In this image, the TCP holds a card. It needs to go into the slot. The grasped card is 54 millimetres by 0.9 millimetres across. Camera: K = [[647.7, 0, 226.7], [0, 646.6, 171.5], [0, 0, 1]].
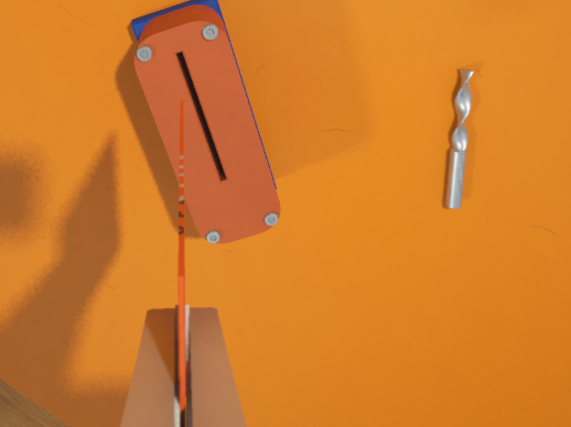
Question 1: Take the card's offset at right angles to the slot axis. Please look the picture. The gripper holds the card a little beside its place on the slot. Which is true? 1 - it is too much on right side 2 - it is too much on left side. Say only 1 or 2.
2

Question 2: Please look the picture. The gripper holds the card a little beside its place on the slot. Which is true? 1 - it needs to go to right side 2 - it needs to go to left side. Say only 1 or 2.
1

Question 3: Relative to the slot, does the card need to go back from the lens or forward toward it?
Back from the lens, 4.5 mm.

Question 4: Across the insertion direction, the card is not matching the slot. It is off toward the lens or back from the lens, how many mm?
Toward the lens, 4.5 mm.

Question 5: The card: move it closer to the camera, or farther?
Farther

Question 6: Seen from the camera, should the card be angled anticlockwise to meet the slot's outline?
Yes

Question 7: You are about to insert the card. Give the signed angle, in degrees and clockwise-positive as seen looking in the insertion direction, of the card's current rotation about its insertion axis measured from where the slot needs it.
+19°
